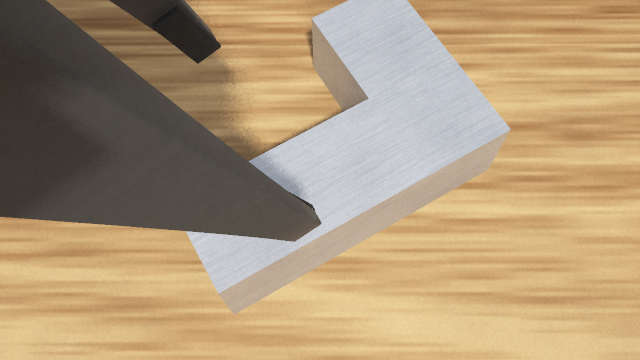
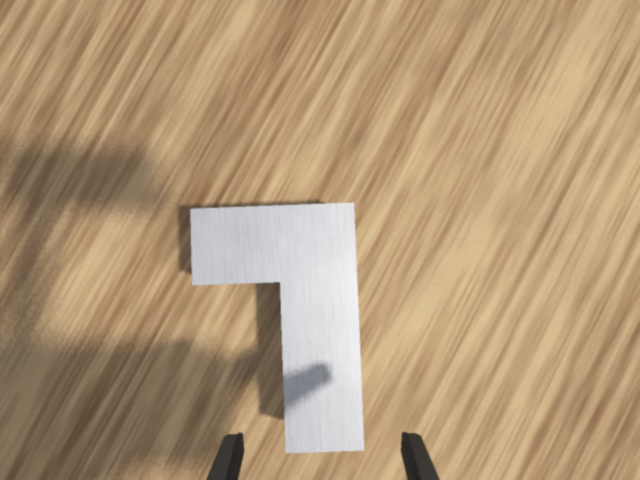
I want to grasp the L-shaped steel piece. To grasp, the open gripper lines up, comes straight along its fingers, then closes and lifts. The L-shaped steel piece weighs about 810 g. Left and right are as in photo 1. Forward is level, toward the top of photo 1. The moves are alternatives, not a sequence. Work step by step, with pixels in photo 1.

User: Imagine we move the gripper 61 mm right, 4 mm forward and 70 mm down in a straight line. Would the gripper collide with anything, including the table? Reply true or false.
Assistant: Path of the gripper's tip: (251, 130) to (473, 221)
Height above the table: 71 mm to 0 mm
After 56 mm, a finger hits the L-shaped steel piece at (356, 136).
Answer: true

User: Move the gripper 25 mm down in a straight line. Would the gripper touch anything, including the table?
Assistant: Path of the gripper's tip: (251, 130) to (263, 178)
Height above the table: 71 mm to 46 mm
Nothing is in the way.
Answer: No.

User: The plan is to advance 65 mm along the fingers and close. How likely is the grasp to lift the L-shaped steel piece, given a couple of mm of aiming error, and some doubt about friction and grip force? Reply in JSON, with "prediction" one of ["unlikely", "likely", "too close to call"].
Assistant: Open fingertips: (308, 139) and (375, 251)
Their height above the table: 10 mm
Way in: clear.
The fingers overlap it by 21 mm from their tips.
Width at the pads: 29 mm
Once gripped, the pads press on it head-on.
Weight: about 810 g
Center of mass: (352, 149)
The pads can hold that.
Answer: {"prediction": "likely"}

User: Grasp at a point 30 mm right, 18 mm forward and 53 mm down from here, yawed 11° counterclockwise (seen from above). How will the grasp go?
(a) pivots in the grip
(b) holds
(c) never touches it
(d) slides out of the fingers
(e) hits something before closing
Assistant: Open fingertips: (332, 112) and (425, 211)
Their height above the table: 18 mm
Way in: clear.
The fingers overlap it by 12 mm from their tips.
Width at the pads: 30 mm
Once gripped, the pads press on it about 10° from head-on.
Weight: about 810 g
Center of mass: (352, 149)
The pads can hold that.
Answer: b

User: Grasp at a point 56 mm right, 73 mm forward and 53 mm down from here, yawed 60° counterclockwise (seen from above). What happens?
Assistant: Open fingertips: (384, 9) and (511, 11)
Their height above the table: 17 mm
Way in: a finger hits the L-shaped steel piece at (386, 5).
Answer: A finger hits the L-shaped steel piece on the way in.
